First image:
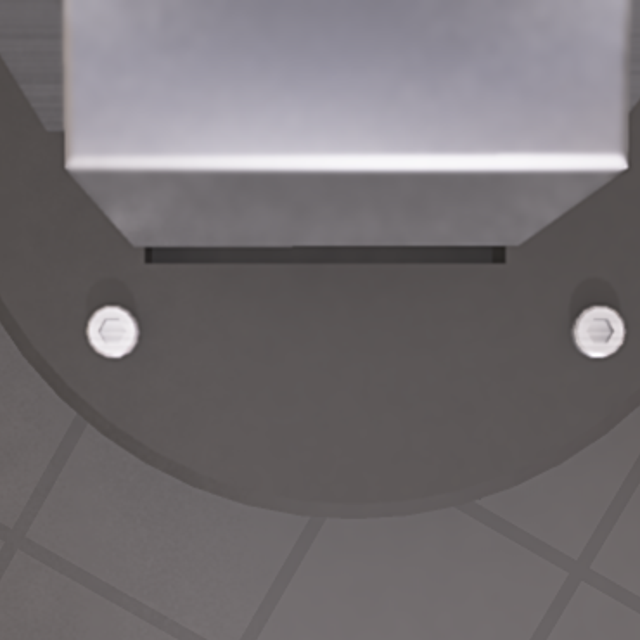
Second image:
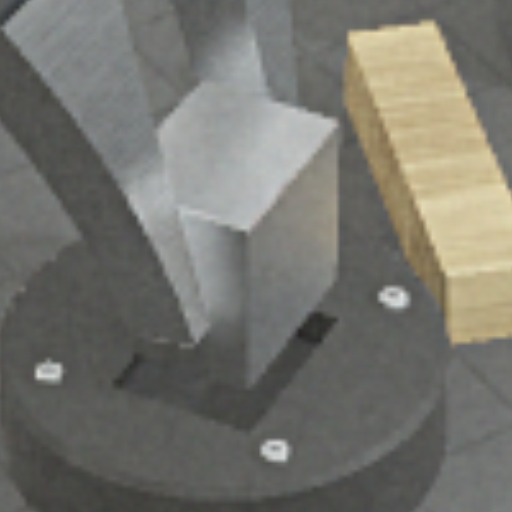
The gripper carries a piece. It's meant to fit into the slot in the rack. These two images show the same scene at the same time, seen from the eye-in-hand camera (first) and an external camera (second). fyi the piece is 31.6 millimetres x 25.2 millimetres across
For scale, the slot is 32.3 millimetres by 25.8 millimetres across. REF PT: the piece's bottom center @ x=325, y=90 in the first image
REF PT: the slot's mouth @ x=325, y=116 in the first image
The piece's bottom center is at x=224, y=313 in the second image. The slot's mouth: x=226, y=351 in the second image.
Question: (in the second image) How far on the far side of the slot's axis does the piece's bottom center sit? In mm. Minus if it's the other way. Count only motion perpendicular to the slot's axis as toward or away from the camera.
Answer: -0.2

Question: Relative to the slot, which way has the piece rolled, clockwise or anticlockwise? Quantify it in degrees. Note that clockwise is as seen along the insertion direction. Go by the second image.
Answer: 0.0°

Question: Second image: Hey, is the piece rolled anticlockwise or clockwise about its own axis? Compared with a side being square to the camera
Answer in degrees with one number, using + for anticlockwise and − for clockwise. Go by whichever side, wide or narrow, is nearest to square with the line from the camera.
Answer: -28.0
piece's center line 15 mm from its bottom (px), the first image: x=333, y=36
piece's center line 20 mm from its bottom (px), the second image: x=224, y=219
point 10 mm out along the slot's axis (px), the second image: x=225, y=305
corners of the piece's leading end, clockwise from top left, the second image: x=203, y=239, x=332, y=282, x=246, y=391, x=115, y=345
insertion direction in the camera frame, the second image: [0.03, 0.79, 0.61]
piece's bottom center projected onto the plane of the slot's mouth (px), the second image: x=225, y=352
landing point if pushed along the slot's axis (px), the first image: x=322, y=116
